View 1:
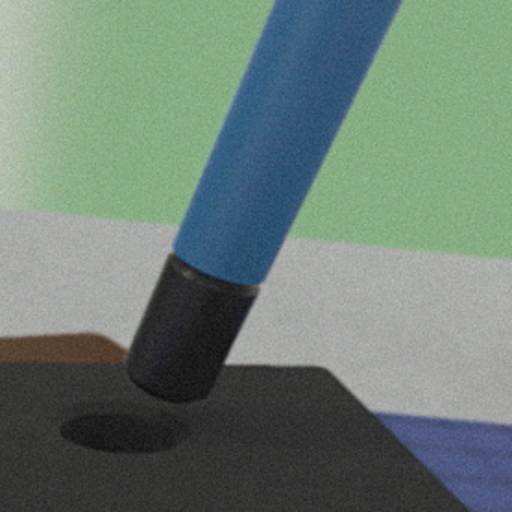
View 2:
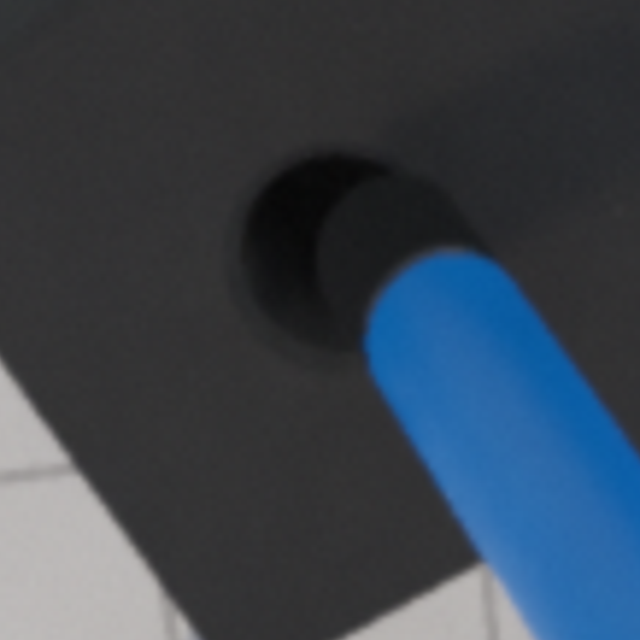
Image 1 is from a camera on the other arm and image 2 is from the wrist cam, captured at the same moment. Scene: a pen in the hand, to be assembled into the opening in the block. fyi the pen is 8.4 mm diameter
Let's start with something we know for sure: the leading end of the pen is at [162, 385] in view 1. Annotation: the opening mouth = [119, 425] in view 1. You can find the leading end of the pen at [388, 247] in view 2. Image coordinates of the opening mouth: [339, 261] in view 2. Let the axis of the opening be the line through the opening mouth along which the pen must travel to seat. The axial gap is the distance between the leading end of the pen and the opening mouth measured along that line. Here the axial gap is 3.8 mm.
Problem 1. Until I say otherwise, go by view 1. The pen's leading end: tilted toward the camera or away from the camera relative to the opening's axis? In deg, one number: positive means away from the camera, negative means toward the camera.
+5
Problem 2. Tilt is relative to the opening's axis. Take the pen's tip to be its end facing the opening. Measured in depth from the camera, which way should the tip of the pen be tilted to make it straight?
Toward the camera
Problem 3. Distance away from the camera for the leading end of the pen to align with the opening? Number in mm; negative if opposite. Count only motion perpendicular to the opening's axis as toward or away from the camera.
-1
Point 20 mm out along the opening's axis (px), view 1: [145, 201]
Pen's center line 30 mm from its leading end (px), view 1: [324, 30]
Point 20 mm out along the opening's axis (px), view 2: [324, 423]
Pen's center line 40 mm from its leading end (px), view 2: [613, 588]
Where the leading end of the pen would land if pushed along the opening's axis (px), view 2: [390, 218]
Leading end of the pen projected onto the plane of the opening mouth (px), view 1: [157, 423]
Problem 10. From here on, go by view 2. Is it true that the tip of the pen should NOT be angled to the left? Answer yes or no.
yes
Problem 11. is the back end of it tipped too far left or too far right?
right
